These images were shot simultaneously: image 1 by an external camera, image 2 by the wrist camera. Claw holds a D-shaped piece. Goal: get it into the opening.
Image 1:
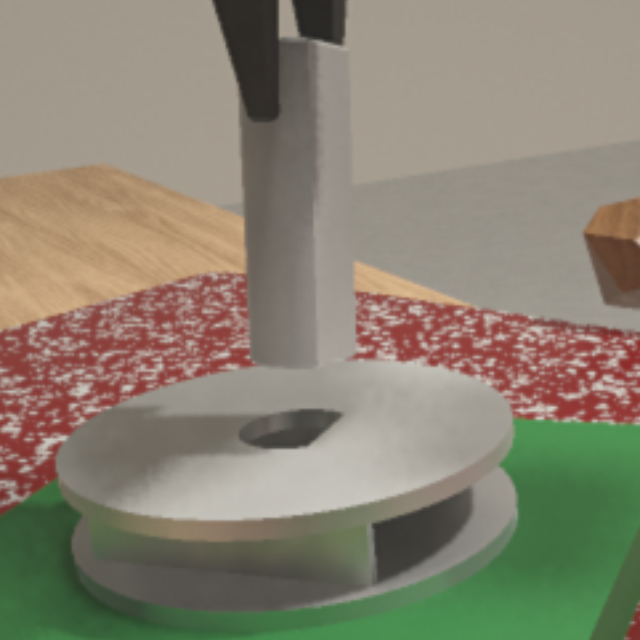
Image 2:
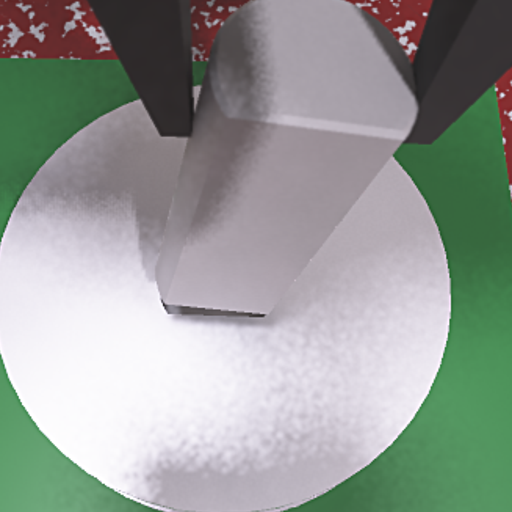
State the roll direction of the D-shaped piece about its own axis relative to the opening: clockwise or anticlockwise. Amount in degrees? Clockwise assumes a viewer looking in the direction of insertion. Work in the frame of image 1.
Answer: 0°
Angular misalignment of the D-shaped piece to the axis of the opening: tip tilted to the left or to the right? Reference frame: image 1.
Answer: left
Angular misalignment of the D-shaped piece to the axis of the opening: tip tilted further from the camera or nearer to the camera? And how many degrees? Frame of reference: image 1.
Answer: nearer, 9°
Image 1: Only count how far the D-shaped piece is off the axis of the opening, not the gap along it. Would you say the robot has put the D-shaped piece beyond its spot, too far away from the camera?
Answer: No
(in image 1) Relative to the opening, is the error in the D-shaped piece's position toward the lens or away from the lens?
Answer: Toward the lens
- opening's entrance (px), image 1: [296, 428]
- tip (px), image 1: [308, 361]
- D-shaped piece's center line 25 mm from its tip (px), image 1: [304, 250]
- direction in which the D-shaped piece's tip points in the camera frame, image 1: [0.01, 0.97, 0.23]
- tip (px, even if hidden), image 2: [217, 276]
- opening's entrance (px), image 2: [216, 283]
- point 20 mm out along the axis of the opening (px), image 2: [216, 248]
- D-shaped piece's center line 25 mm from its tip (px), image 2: [242, 226]
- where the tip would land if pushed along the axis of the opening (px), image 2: [217, 302]
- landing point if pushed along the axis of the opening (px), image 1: [315, 428]
